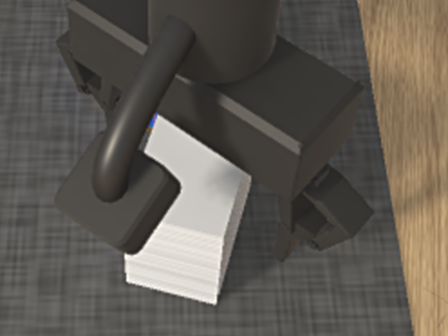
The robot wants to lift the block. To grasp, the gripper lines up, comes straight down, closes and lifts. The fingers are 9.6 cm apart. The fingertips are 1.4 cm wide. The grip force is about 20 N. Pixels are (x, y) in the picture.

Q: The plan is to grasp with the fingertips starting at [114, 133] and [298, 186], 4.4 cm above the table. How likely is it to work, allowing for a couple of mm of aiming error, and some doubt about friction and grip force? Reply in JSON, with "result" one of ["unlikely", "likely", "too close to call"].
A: {"result": "likely"}
